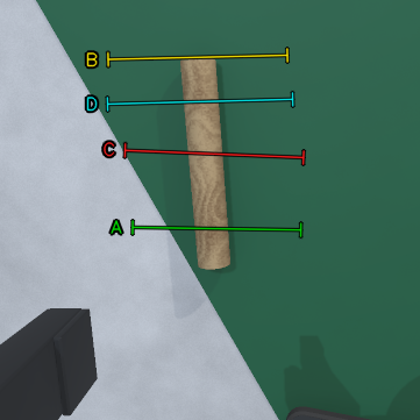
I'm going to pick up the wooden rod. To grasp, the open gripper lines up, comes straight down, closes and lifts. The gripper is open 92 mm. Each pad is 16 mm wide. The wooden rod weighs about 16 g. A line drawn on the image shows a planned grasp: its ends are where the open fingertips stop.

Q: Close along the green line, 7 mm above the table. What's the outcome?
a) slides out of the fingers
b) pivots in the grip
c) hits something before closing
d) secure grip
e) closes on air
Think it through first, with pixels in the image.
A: Open fingertips: [132, 227] and [300, 229]
Way in: clear.
The fingers overlap it by 11 mm from their tips.
Width at the pads: 18 mm
Once gripped, the pads press on it head-on.
Weight: about 16 g
Center of mass: [206, 166], 35 mm horizontally from the middle of where it's gripped
The pads can hold that.
Answer: d
